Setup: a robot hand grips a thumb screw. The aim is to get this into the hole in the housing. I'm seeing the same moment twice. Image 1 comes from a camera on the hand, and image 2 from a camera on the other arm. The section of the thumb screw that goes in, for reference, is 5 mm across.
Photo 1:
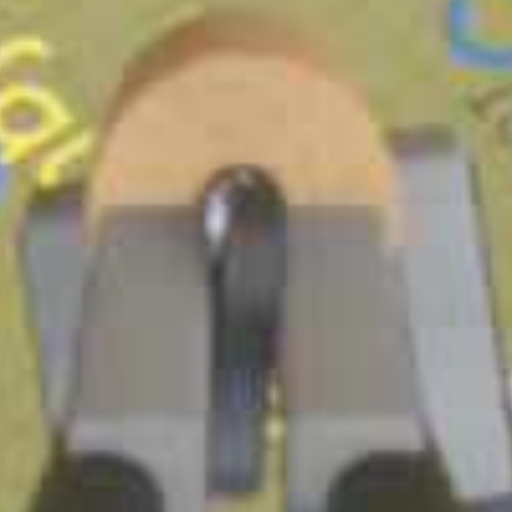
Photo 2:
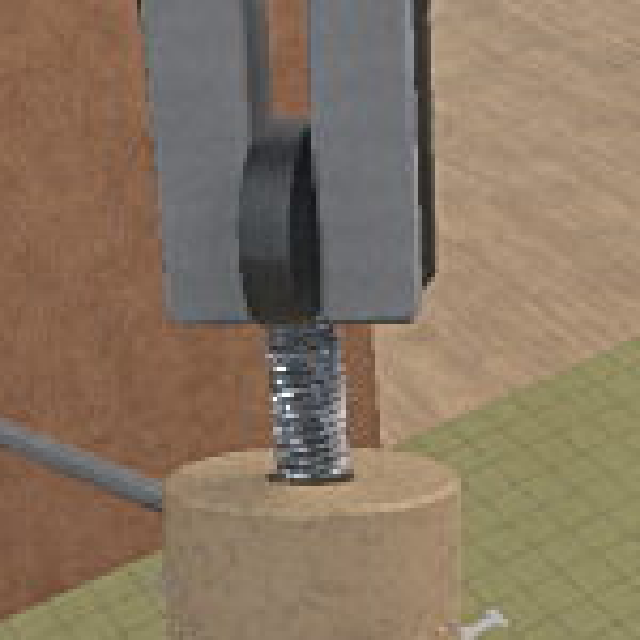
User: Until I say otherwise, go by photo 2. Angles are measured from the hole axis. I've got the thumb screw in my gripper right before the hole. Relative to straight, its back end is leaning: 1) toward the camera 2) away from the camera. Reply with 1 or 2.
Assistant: 1

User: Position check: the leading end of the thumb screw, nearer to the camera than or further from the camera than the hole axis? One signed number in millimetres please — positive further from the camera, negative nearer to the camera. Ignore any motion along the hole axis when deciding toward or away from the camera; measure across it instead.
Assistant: 0.2

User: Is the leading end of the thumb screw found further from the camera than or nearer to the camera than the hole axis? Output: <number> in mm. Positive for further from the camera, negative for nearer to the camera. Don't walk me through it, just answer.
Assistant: 0.2

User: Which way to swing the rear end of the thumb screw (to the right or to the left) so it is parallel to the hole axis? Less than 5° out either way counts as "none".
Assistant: none
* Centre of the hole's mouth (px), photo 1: (241,211)
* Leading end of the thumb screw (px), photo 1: (241,209)
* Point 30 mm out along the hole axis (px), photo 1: (250,343)
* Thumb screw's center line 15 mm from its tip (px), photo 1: (242,318)
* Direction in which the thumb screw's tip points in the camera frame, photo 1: [0.01, -0.20, 0.98]
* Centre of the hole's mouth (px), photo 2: (311,475)
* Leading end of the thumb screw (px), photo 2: (311,466)
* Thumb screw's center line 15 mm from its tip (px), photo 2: (298,251)
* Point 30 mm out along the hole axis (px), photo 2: (302,18)
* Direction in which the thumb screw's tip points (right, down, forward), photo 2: [0.06, 0.94, 0.33]
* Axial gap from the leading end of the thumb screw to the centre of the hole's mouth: 0.5 mm
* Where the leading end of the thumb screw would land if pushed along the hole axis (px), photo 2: (311,474)
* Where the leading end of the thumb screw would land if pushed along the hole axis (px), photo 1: (241,207)
